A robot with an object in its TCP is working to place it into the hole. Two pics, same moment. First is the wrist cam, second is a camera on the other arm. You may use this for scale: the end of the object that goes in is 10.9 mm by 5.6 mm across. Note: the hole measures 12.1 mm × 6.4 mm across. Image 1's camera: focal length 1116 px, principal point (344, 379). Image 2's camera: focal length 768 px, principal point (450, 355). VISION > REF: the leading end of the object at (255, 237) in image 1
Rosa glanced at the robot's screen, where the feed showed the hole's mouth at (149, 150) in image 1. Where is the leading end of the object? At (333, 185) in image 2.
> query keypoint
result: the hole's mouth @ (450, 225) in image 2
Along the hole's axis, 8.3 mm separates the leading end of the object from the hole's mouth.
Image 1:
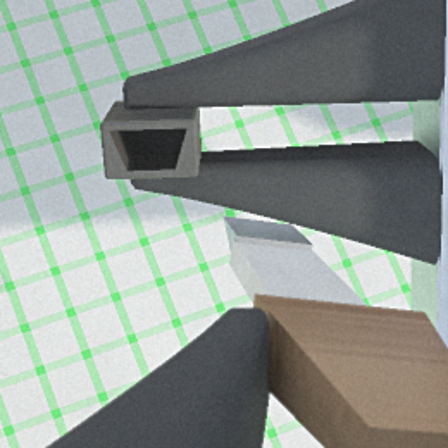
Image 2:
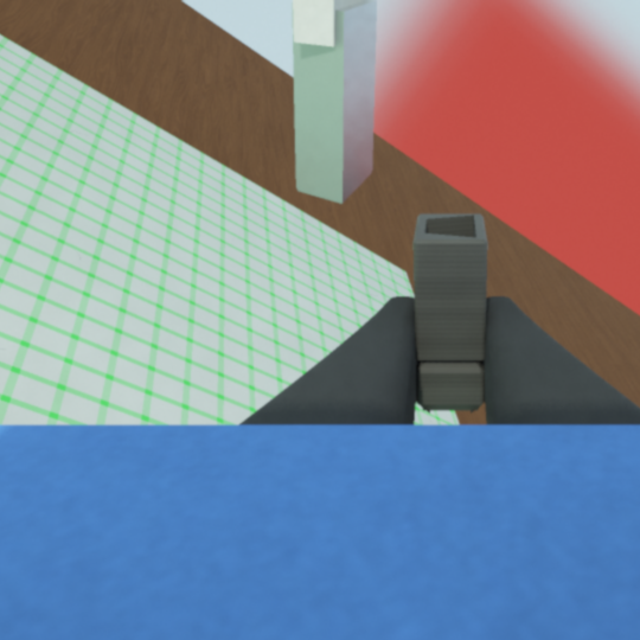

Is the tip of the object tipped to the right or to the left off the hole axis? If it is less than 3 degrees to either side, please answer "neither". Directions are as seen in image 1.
left
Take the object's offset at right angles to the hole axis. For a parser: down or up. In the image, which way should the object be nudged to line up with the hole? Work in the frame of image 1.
up
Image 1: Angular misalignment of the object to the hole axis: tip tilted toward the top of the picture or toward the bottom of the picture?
down
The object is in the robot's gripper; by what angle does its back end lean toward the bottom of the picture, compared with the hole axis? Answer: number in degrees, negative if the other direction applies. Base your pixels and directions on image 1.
-5
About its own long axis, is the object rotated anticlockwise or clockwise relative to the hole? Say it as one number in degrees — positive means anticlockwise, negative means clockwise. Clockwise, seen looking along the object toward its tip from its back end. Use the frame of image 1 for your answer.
-10
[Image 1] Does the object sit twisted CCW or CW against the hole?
It sits twisted 10° CW.
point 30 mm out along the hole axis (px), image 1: (134, 193)
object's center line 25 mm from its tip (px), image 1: (281, 270)
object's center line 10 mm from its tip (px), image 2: (333, 87)
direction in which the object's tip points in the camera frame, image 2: [-0.08, 0.86, 0.50]
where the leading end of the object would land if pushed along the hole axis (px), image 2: (337, 260)
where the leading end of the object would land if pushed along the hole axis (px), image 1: (253, 224)
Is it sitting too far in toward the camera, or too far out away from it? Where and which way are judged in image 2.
Too far in toward the camera
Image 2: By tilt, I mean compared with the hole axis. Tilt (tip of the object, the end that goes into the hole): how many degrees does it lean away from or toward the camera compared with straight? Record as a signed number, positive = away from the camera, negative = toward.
7°
